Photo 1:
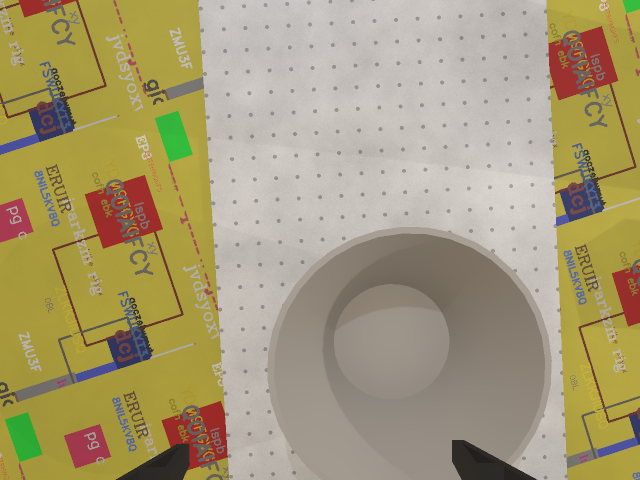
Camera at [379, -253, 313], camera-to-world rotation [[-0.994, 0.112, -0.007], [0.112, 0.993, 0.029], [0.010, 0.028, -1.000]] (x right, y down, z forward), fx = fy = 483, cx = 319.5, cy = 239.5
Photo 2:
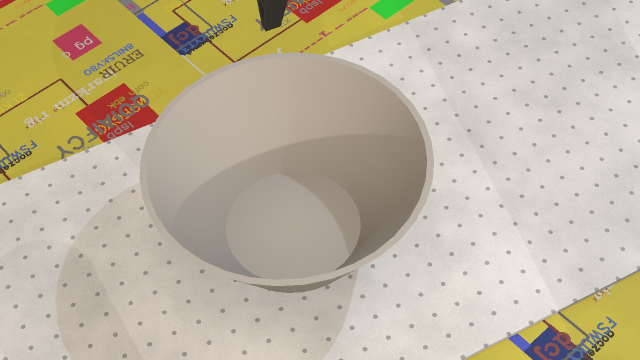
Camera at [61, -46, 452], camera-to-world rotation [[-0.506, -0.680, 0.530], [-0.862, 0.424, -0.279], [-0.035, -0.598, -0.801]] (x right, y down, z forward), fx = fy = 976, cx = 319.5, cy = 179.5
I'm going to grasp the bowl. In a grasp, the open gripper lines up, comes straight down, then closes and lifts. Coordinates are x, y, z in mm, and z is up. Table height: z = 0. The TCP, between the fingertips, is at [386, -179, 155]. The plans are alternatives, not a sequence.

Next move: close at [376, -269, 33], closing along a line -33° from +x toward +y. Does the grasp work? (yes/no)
no

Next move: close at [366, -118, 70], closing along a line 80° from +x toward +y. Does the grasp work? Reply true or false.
false

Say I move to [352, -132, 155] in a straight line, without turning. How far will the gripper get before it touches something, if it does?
All the way

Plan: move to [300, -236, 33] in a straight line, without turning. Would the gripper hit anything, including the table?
Yes.
